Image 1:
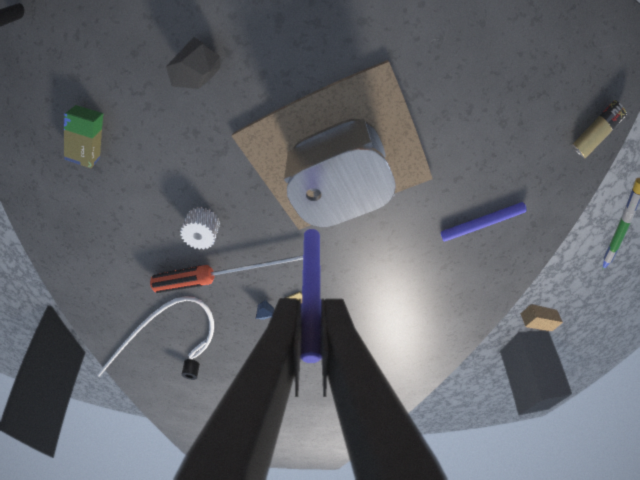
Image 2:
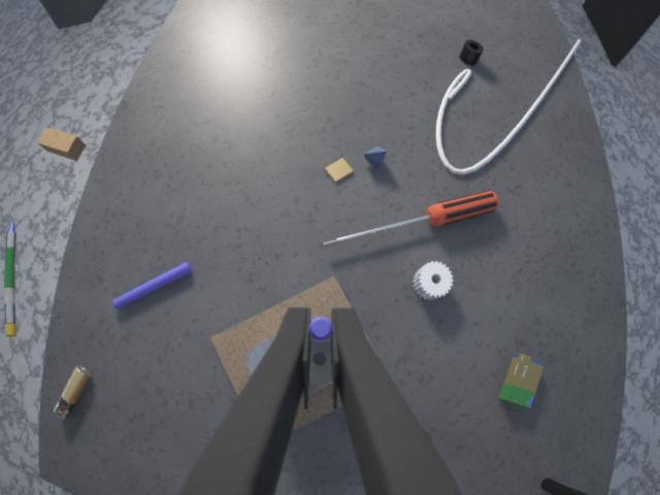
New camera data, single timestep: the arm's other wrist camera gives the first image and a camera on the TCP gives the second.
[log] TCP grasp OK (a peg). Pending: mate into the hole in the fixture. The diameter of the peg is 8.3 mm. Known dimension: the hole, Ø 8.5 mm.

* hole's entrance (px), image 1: (313, 194)
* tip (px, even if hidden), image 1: (311, 233)
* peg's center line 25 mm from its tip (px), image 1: (311, 269)
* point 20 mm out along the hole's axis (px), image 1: (313, 218)
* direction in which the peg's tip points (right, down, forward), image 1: [-0.01, -0.69, 0.73]
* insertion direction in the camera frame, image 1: [-0.01, -0.69, 0.73]
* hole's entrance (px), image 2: (319, 359)
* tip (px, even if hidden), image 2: (320, 335)
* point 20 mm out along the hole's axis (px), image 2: (319, 360)
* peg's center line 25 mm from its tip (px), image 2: (320, 333)
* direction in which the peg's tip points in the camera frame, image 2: [-0.03, 0.28, 0.96]
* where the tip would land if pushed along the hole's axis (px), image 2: (320, 336)
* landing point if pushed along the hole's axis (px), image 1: (312, 214)
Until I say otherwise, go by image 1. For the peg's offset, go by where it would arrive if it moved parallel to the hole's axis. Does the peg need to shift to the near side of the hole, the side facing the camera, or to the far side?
near
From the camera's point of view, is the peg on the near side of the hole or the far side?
The far side.
